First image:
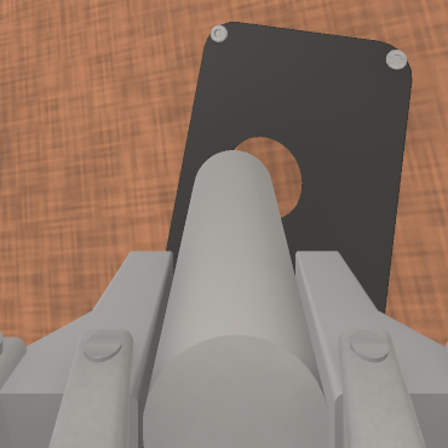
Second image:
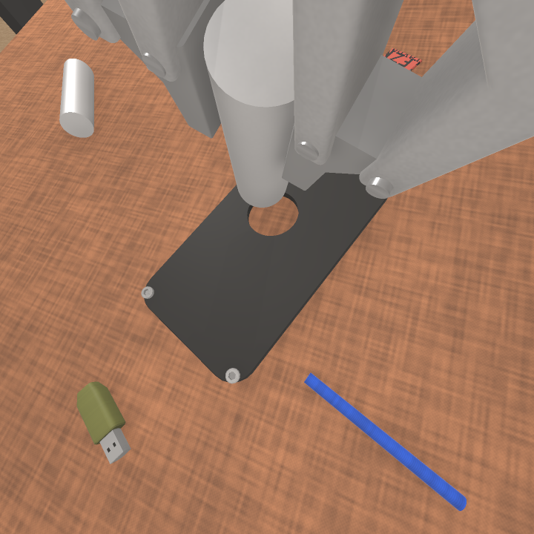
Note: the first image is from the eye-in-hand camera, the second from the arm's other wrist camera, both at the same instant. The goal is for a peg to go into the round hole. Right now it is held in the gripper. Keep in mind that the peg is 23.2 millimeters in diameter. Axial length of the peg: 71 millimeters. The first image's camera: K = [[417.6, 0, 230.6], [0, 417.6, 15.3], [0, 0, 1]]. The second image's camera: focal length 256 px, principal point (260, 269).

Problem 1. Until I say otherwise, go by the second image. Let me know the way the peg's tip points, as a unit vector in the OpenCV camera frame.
[0.00, 0.02, 1.00]
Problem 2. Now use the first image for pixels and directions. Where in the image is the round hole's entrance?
(260, 179)
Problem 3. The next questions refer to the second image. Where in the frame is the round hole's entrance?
(272, 212)
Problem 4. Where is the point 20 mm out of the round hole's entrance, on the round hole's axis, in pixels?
(266, 189)
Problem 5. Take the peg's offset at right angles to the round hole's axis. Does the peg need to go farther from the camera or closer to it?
Closer to the camera, by 2.4 mm.
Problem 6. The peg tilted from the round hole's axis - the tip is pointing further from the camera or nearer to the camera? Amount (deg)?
Further, 20°
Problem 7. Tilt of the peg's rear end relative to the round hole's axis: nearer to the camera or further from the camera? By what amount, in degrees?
Nearer, 20°
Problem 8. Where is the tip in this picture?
(261, 182)
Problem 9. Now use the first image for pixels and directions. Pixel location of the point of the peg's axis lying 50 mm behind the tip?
(234, 310)
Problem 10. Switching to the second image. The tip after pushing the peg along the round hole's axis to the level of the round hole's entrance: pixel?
(268, 209)
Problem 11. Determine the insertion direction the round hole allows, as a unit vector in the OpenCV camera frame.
[0.17, 0.34, 0.93]
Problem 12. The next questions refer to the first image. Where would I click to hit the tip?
(233, 189)
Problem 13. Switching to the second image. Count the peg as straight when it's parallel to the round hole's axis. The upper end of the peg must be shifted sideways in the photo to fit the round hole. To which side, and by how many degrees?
Left, 6°
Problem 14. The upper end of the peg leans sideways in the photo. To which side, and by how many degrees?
Right, 6°
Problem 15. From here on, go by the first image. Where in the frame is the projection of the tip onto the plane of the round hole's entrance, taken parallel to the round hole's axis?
(252, 176)
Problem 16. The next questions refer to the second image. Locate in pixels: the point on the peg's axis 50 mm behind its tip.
(263, 115)
